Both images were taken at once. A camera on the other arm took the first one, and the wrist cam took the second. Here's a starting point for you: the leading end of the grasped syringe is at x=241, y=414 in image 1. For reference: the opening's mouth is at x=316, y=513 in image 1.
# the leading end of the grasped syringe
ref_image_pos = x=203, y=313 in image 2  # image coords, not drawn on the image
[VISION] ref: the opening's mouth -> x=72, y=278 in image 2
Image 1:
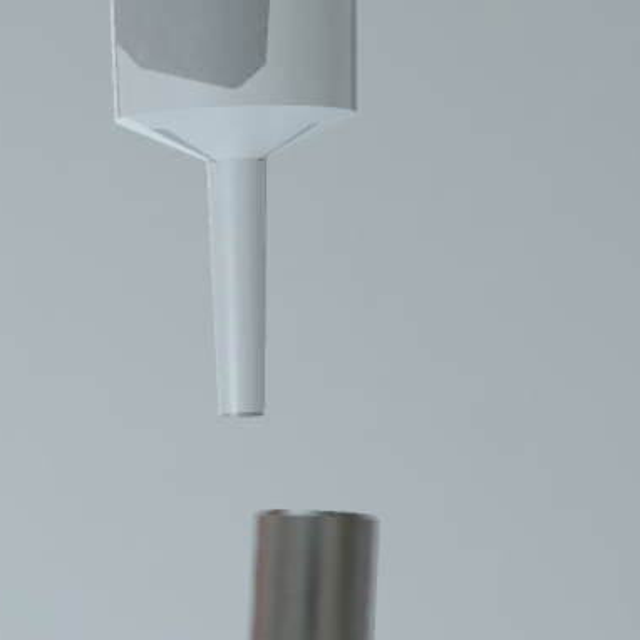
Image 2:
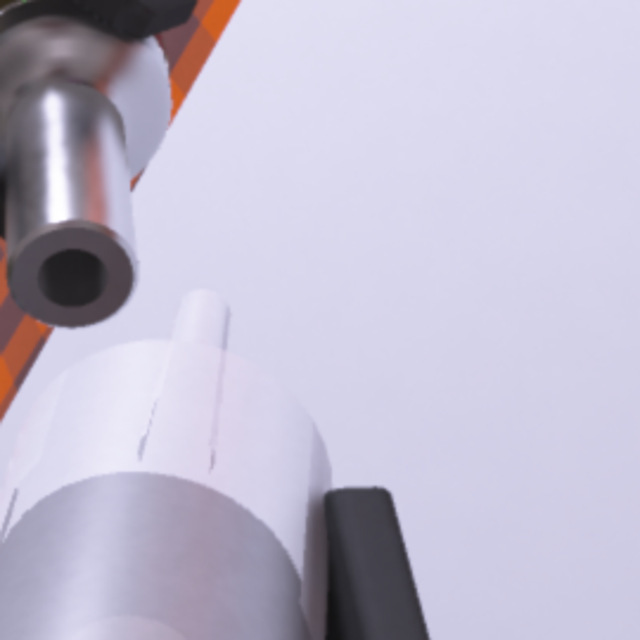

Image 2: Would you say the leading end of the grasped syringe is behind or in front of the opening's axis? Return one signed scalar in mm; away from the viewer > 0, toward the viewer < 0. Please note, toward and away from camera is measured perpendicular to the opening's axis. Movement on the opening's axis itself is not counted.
-1
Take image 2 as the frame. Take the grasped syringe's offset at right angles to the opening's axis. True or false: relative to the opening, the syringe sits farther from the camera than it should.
False
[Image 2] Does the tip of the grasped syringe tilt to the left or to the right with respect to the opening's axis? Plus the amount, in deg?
Right, 9°
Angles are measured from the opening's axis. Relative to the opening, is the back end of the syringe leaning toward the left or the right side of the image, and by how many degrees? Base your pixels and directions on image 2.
Toward the left side, 9 degrees
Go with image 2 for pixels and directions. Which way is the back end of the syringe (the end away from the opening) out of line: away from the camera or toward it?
Toward it
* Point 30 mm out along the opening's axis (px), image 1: x=335, y=108
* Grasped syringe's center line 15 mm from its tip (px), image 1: x=237, y=217
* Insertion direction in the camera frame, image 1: [-0.05, 1.00, 0.01]
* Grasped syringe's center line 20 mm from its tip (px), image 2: x=174, y=462
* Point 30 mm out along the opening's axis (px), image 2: x=88, y=564
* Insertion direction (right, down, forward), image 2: [0.04, -0.55, 0.83]
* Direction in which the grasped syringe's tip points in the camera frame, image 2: [0.21, -0.41, 0.89]
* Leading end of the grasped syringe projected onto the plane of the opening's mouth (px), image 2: x=194, y=249
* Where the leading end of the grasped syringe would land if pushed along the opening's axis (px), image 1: x=237, y=514
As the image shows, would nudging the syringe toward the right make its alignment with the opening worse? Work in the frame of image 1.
No
